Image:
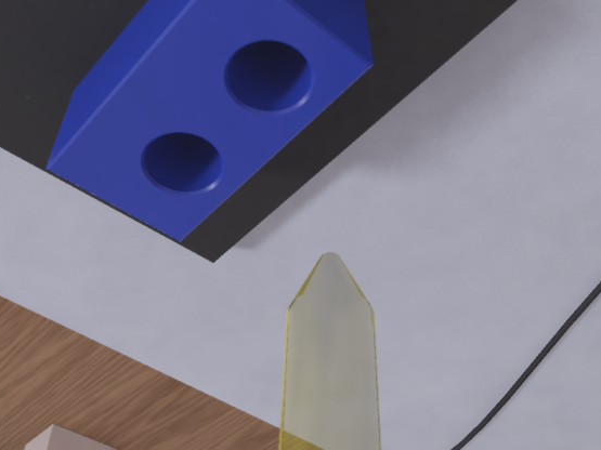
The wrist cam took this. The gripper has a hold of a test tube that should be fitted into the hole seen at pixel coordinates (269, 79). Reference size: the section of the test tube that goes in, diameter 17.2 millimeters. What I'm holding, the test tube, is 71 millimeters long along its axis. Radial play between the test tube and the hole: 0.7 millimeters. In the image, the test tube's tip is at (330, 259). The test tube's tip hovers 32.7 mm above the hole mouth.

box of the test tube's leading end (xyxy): [320, 251, 340, 265]
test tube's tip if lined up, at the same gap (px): (266, 176)
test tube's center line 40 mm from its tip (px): (330, 430)
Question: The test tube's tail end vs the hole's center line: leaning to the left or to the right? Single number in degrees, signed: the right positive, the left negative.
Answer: -2
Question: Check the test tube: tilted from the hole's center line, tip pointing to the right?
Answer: yes
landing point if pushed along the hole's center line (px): (324, 159)
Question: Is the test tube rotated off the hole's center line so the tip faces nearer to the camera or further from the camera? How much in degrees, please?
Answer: 0 degrees
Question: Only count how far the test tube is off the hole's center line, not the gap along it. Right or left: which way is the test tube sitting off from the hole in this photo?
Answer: right
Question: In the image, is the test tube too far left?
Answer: No
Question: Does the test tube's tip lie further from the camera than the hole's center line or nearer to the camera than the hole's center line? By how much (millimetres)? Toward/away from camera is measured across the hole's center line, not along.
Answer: further, 23.2 mm
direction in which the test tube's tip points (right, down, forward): [0.00, -0.67, 0.75]
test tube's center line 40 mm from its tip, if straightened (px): (339, 430)
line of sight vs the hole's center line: 34 degrees
